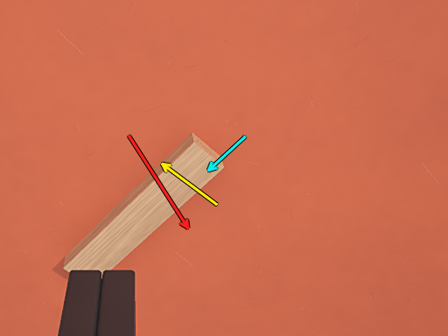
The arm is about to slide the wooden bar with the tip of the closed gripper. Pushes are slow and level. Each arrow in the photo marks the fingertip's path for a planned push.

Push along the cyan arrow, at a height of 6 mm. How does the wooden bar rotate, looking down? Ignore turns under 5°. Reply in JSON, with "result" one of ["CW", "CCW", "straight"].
{"result": "straight"}
